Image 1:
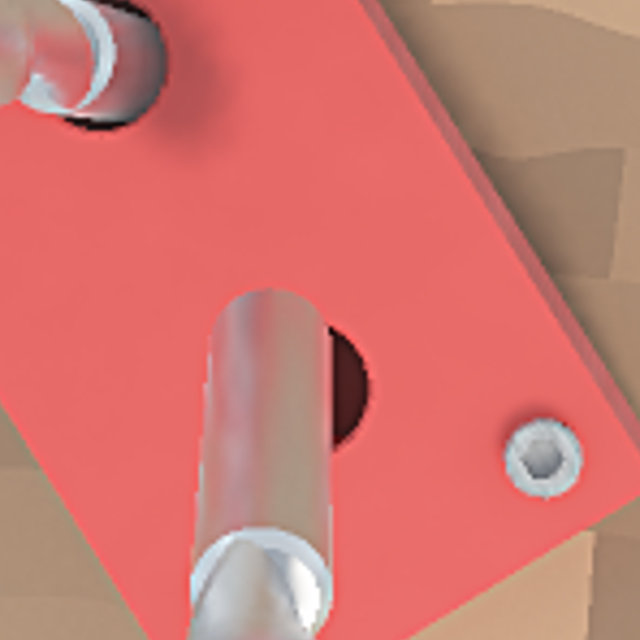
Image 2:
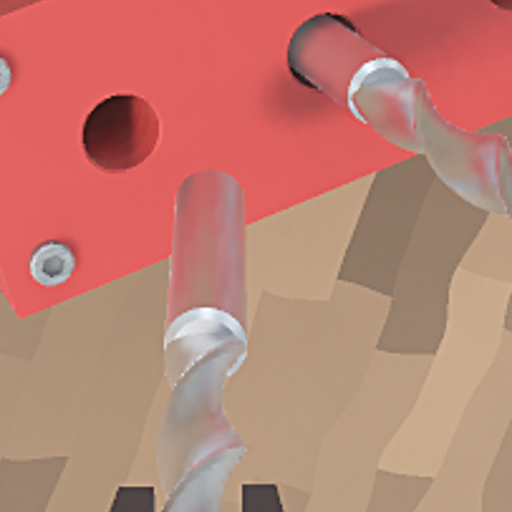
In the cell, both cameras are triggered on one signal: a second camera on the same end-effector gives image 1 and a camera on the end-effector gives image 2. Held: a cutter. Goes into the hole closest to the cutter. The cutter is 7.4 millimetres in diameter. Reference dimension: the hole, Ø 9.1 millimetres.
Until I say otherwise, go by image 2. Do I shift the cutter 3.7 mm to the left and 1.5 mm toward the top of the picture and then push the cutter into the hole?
Not yet. Tilt the cutter's tail end 20.5° to the right, pivoting on its leading end. Then make that move, and push it straight in.
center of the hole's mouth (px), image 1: (301, 388)
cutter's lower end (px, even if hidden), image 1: (270, 340)
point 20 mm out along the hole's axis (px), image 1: (263, 405)
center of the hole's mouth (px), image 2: (122, 133)
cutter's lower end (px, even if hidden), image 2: (210, 200)
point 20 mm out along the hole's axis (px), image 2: (179, 193)
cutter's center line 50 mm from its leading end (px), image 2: (202, 423)
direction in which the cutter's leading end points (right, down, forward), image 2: [0.01, -0.42, 0.91]
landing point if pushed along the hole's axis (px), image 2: (153, 141)
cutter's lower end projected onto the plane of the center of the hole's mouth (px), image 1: (306, 329)
